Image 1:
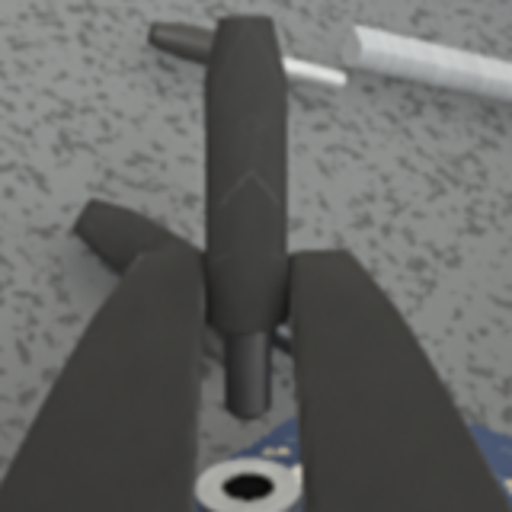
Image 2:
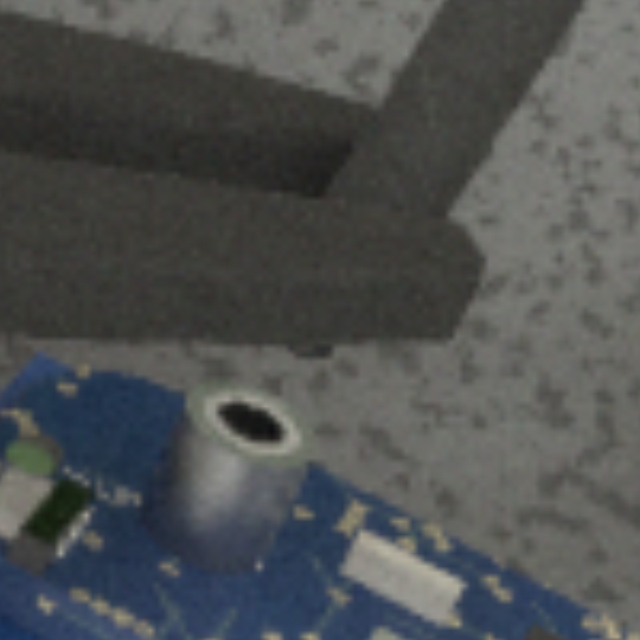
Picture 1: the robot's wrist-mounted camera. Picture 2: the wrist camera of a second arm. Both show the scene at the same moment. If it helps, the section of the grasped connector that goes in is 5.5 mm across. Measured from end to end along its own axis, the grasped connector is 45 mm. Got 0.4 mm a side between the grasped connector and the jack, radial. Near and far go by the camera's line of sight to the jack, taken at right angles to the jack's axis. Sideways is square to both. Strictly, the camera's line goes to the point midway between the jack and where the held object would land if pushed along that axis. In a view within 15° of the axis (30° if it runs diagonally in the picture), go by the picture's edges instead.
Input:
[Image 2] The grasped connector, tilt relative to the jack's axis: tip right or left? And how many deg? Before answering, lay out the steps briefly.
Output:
Tip at (298, 345)
30 mm back along its center line: (478, 58)
If it were straight, that would be at (438, 48)
The difference has a component of 40.6 px right
At about 12.71 px/mm, that's 40.6 / 12.71 = 3.2 mm
Its tail end leans asin(3.2 / 30) = 6° that way, so its tip points left
=> left, 6°
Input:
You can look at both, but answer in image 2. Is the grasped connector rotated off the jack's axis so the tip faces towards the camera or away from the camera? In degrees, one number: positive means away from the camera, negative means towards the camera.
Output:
-4
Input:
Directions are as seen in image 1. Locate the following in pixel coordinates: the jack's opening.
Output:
(248, 487)
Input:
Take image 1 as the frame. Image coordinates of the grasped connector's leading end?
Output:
(247, 414)
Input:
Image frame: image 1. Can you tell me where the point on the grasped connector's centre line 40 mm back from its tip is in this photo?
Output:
(245, 65)
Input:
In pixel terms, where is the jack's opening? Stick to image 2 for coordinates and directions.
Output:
(252, 423)
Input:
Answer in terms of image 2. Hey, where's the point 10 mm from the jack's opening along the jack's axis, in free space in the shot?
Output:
(295, 331)
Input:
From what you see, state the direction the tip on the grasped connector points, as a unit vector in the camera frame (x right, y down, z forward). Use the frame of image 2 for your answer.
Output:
[-0.39, 0.79, 0.47]
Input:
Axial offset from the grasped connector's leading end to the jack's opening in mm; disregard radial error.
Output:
8.6 mm
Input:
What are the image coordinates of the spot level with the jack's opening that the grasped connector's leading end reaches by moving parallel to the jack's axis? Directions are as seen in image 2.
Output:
(261, 424)
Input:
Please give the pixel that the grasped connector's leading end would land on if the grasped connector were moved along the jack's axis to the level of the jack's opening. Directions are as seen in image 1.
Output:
(248, 482)
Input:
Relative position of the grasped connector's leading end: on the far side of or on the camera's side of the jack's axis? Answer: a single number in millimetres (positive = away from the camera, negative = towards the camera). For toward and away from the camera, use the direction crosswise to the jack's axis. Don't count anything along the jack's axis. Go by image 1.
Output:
0.9
